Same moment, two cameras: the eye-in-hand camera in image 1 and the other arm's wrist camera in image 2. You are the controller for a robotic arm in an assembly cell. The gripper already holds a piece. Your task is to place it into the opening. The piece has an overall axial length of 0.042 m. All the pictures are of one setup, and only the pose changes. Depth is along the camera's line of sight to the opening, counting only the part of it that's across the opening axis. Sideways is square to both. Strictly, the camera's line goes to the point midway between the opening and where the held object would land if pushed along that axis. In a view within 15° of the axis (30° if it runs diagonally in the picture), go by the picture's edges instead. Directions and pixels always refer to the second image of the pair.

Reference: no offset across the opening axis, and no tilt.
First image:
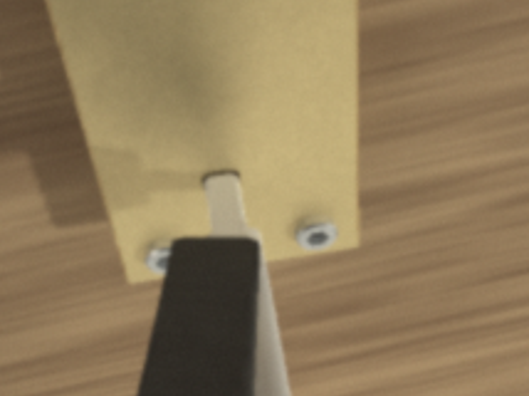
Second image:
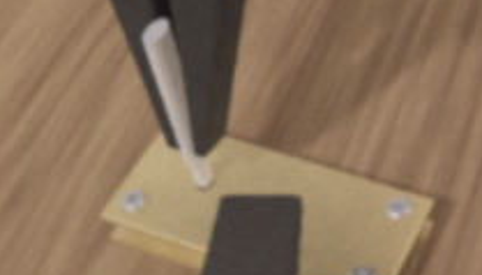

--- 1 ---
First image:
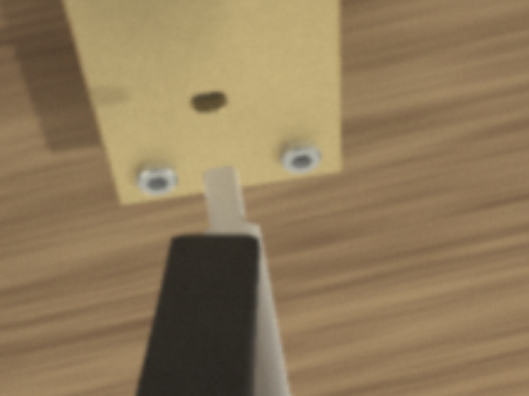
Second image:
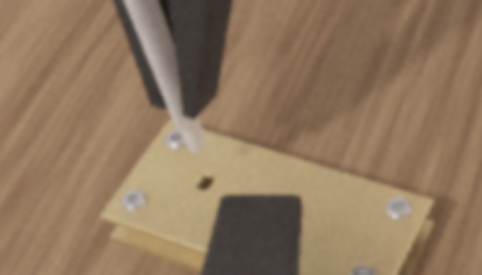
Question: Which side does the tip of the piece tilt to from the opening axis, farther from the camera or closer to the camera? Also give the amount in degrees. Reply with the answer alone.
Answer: closer, 2 degrees
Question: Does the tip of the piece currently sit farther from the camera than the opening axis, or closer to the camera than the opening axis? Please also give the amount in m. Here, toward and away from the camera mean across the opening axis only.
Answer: closer, 0.001 m

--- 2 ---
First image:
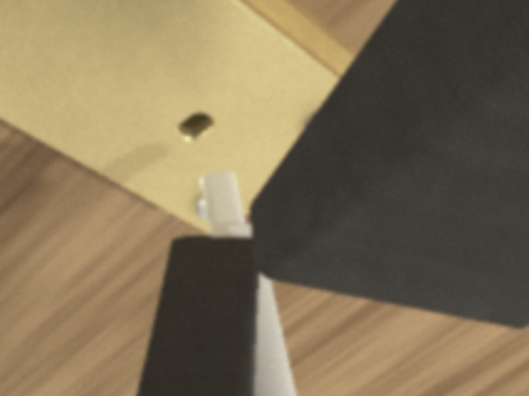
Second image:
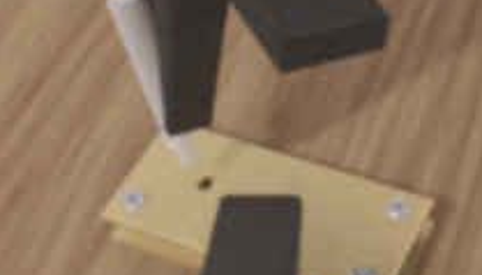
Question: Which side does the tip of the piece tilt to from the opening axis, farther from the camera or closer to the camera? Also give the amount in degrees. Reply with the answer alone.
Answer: closer, 2 degrees
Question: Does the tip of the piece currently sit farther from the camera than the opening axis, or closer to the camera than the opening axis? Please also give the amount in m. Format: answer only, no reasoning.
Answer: 0.000 m

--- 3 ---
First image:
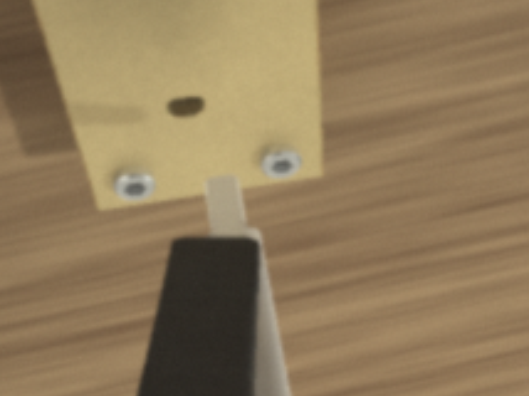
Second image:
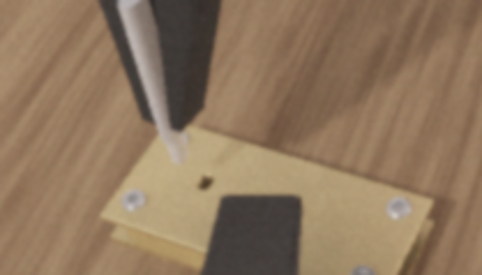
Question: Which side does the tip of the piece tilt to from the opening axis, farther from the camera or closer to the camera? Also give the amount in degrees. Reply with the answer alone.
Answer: farther, 1 degree
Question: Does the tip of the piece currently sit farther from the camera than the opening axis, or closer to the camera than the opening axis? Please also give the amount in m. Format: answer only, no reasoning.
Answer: closer, 0.001 m

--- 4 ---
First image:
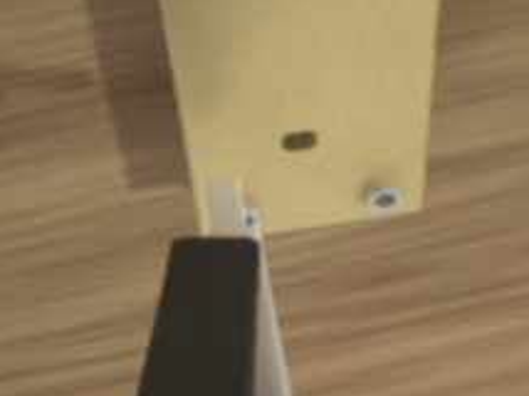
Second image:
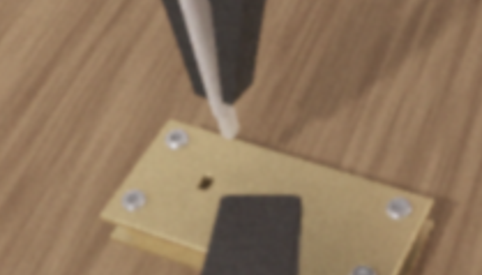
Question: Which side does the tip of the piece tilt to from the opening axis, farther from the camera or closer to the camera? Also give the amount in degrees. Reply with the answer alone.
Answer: 0 degrees
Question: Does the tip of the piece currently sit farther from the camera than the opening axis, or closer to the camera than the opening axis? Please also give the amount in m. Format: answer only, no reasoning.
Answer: farther, 0.006 m

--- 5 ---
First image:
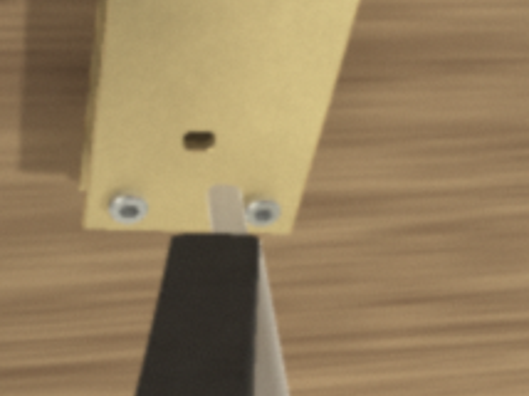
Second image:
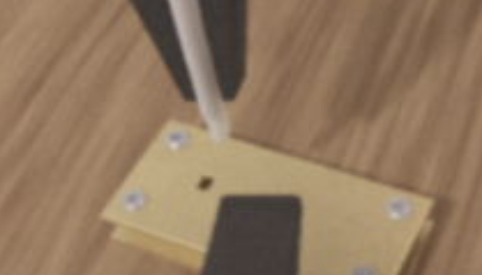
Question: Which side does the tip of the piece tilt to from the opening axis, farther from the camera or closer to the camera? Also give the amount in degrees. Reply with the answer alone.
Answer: closer, 1 degree
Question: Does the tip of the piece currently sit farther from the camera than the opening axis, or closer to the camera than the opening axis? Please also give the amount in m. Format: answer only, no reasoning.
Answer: closer, 0.005 m
